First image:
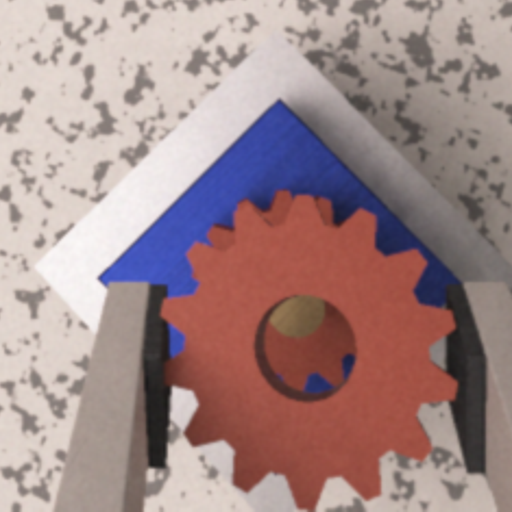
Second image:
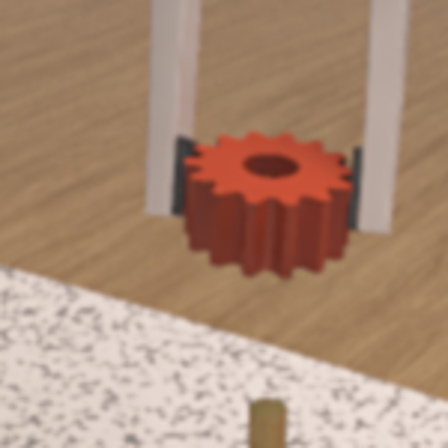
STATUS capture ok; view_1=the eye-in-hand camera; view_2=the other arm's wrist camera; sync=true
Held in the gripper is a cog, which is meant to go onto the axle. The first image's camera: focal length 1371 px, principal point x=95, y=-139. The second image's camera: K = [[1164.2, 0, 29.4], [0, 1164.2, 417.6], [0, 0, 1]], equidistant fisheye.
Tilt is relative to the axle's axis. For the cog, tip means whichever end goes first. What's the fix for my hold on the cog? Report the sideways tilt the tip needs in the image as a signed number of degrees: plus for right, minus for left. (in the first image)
-5°
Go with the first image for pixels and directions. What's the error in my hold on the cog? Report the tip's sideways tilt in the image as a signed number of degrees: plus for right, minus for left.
5°
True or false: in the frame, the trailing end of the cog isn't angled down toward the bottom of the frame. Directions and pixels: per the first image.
True
